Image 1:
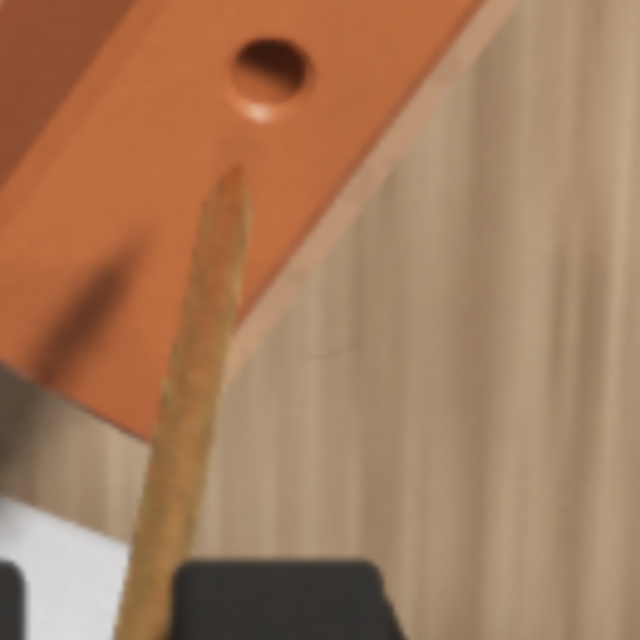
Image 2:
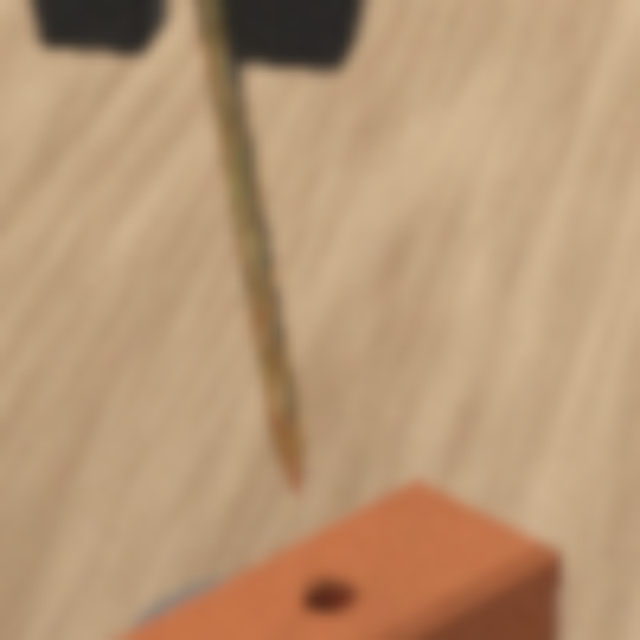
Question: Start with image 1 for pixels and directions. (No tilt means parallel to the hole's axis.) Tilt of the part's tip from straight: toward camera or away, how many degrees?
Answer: Away, 2°

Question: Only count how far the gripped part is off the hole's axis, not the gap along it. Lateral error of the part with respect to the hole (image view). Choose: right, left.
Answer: Left

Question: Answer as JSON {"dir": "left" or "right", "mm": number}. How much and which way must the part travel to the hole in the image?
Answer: {"dir": "right", "mm": 2.3}

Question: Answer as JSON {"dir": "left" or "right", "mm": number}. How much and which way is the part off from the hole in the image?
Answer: {"dir": "left", "mm": 2.3}

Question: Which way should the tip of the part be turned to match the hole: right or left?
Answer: Left
